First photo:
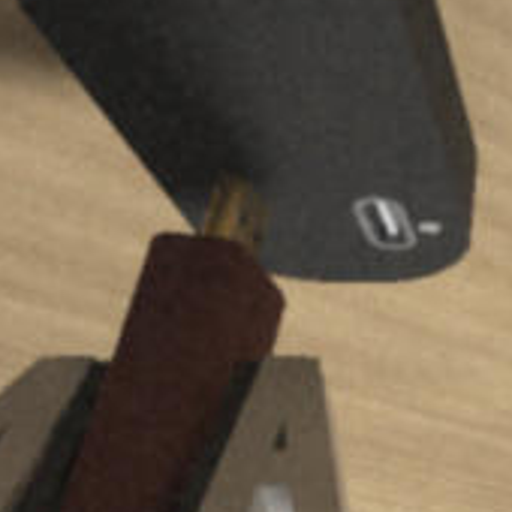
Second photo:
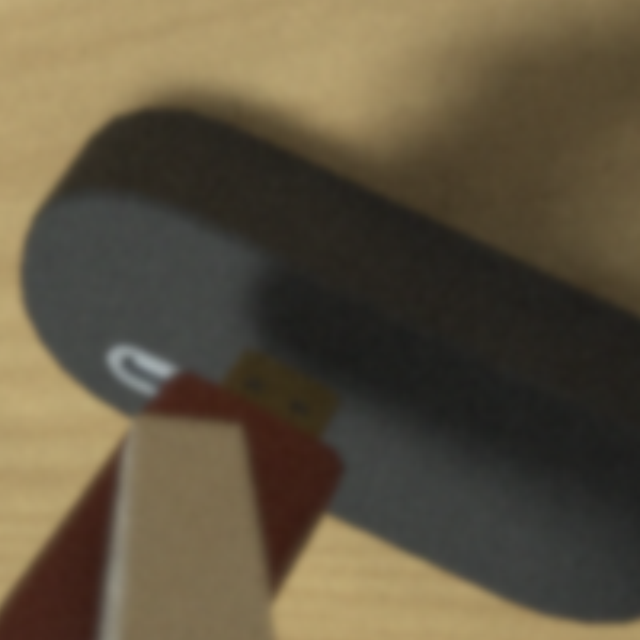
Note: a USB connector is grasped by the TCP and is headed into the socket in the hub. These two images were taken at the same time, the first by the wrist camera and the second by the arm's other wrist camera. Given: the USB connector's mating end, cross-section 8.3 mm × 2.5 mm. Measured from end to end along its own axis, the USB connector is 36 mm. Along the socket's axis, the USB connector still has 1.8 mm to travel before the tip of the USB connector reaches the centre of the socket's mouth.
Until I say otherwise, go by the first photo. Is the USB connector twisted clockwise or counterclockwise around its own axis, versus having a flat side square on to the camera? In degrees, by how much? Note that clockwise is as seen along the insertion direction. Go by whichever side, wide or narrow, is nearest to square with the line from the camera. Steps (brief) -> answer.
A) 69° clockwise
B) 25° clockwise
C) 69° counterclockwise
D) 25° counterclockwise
Across its tip, its midline runs from (232, 191) to (260, 194)
Square to the camera, that would run from (231, 189) to (260, 197)
So it's rolled about 25° counterclockwise
Answer: D
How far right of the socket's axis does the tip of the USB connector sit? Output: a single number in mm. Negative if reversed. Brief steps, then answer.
Tip at (246, 193), socket at (385, 224)
Gap along the axis ≈ 1.8 mm
Pushed straight in, it lands at (249, 175)
Its miss has a component of 141.7 px left
Scale that way ≈ 11.31 px/mm
Offset = 141.7 / 11.31 = 12.5 mm
Answer: -12.5
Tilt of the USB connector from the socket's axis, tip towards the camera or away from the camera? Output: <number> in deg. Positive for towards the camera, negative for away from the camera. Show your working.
If it were straight, the USB connector would be seen about 62° from end-on
It's seen about 68° from end-on
Its back end leans 68 - 62 = 6° away from the camera, so its tip points towards the camera
Answer: 6
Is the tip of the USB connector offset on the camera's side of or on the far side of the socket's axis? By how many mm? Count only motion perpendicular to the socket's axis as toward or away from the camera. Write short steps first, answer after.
The first photo: tip at (246, 193), socket at (385, 224)
The second photo: tip at (291, 378), socket at (169, 384)
Let g be the gap along the axis, d the offset away from the first photo's camera, and s the offset to the right in the first photo
s ≈ -12.5 mm
In the first photo it looks -1.2 mm out along the axis: 0.89 g + 0.46 d + 0.03 s = -1.2
In the second photo it looks 7.4 mm across the axis (right is positive): -0.99 d - 0.17 s = 7.4
Solving: g = 1.8 mm, d = -5.3 mm
Answer: 5.3 mm to the camera's side
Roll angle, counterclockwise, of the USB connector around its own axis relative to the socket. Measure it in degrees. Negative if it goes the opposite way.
0
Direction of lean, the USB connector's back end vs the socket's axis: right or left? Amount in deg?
5° left
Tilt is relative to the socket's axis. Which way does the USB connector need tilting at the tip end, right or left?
Left
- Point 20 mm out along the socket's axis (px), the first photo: (360, 424)
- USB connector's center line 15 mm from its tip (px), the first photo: (197, 354)
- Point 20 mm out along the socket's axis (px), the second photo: (51, 581)
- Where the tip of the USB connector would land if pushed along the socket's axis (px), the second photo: (300, 361)
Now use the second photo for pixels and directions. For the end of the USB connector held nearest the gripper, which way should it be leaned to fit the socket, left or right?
right
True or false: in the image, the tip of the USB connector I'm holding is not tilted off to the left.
True
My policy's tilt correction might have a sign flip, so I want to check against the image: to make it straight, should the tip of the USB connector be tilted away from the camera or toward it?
The tip should be tilted toward the camera.
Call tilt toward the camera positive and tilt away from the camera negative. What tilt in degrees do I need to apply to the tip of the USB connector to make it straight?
+6°
